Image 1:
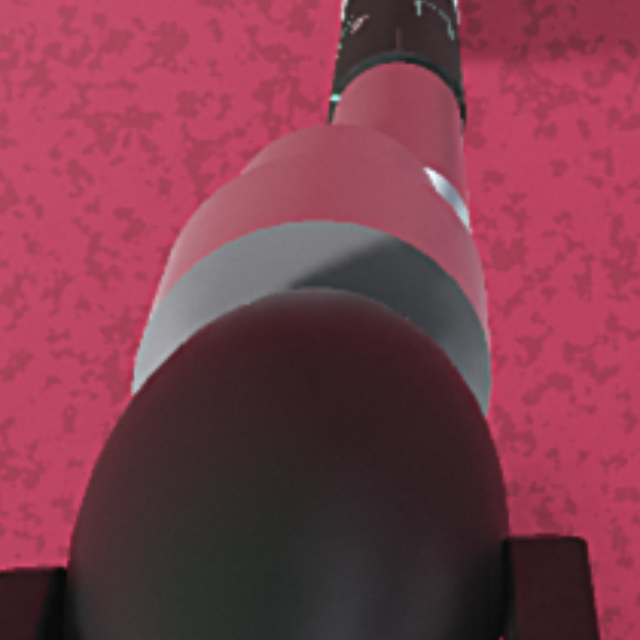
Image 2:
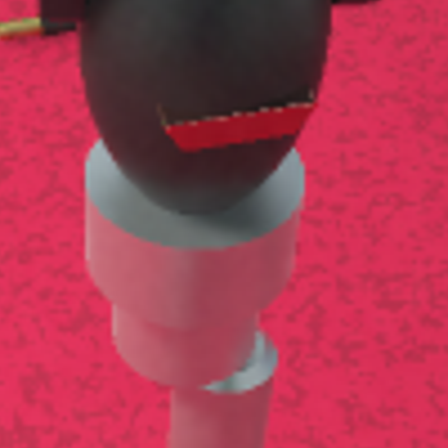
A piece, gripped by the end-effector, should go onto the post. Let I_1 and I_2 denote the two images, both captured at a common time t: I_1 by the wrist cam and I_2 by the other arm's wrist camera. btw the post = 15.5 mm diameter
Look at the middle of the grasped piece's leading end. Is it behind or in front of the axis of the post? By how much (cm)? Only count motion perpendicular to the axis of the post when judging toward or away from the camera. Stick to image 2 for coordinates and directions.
Behind, 0.11 cm

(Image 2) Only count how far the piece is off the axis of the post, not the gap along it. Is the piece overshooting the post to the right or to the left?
left

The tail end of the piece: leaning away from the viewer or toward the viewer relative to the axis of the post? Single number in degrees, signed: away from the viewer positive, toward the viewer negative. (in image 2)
-1.6
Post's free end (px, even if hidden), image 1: (394, 242)
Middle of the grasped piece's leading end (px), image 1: (334, 223)
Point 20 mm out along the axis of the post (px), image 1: (391, 336)
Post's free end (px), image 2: (226, 344)
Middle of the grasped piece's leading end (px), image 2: (184, 333)
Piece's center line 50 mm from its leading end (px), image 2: (201, 48)
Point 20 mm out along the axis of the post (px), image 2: (235, 242)
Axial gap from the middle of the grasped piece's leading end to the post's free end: 0.04 cm
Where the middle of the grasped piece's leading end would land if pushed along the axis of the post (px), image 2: (184, 335)
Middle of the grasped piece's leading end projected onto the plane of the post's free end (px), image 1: (334, 222)
